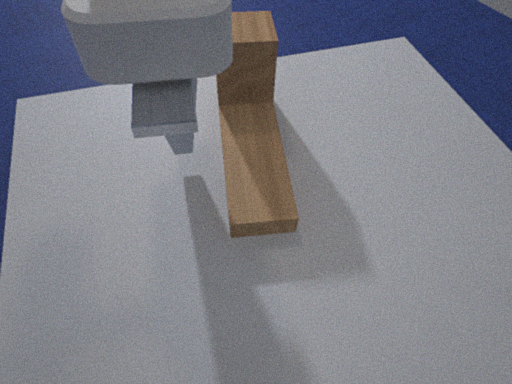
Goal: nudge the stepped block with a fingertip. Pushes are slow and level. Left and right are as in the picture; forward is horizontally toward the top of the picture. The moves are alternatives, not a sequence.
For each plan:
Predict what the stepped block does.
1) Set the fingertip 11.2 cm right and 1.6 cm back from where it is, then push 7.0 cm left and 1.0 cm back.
It slides, and turns clockwise by about 20° (seen from above).
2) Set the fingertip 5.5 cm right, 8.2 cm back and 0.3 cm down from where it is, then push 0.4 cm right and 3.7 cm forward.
It slides along with almost no turn.
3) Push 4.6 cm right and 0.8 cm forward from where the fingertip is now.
It slides, and turns counterclockwise by about 30° (seen from above).
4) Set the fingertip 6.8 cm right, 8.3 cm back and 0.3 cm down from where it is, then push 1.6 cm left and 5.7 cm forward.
It slides along with almost no turn.
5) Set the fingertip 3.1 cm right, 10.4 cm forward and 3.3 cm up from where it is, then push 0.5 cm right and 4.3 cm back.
It slides along with almost no turn.
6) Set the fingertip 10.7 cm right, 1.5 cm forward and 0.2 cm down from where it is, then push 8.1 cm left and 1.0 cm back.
It slides, and turns clockwise by about 45° (seen from above).
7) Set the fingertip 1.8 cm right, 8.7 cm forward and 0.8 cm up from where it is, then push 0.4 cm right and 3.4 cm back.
It slides, and turns counterclockwise by about 5° (seen from above).
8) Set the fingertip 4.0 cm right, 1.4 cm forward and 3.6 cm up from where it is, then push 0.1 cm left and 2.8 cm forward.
It slides along with almost no turn.
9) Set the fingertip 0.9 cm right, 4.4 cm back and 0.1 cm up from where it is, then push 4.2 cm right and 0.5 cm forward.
It slides, and turns counterclockwise by about 20° (seen from above).
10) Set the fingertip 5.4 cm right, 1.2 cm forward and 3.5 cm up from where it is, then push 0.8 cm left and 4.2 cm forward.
It slides, and turns counterclockwise by about 5° (seen from above).
